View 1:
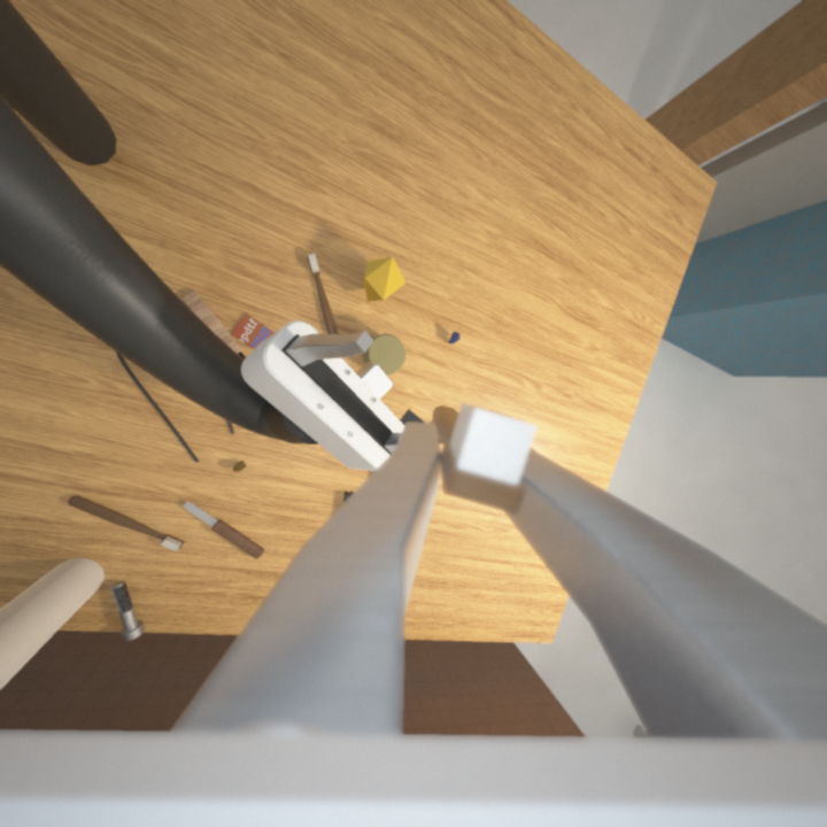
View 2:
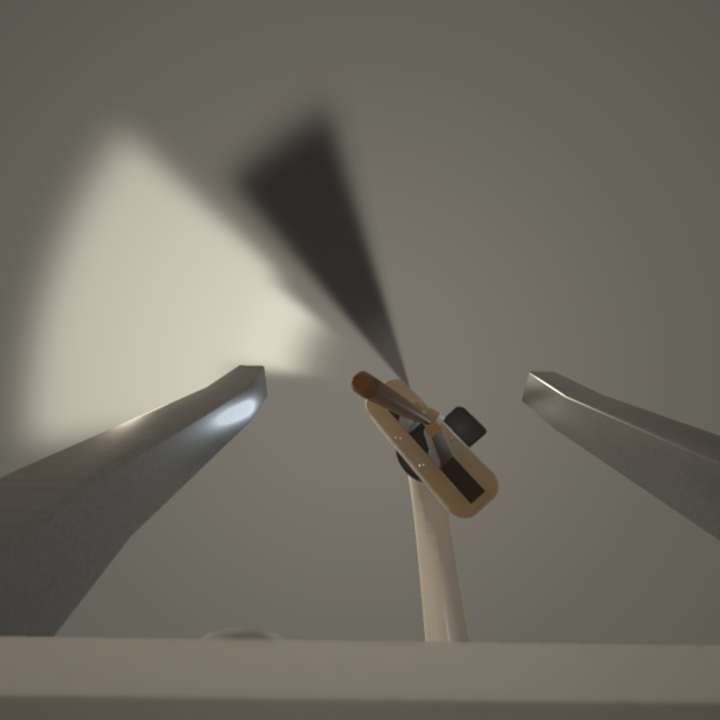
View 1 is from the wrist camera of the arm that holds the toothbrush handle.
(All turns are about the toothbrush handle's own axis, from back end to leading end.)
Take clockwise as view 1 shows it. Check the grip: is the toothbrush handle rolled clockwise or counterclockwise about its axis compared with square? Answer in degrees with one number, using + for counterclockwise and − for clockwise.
-14
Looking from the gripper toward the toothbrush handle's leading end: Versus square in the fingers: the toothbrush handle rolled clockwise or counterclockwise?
Clockwise
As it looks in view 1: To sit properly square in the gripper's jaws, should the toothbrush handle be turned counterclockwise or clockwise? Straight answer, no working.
Counterclockwise
